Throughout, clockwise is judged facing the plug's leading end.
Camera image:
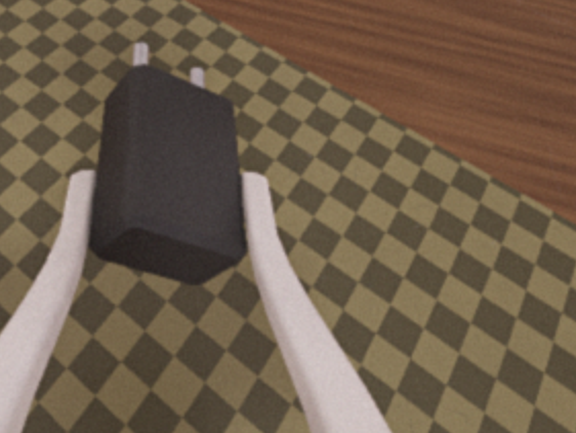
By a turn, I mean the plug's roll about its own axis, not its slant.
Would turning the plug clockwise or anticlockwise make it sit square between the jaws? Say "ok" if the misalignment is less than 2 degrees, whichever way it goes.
clockwise

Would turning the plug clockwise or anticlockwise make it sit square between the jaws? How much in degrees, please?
32 degrees clockwise
